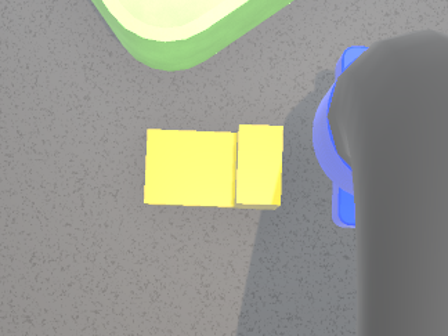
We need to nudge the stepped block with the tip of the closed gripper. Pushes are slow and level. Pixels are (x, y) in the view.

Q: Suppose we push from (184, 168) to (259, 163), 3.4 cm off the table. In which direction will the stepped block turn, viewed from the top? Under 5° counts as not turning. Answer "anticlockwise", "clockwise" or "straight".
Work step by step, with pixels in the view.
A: In the view, it goes mostly right.
The center of mass is at (233, 168).
The push's line passes through the center of mass.
Pushing right, through the center of mass, slides it with almost no turn.
Answer: straight
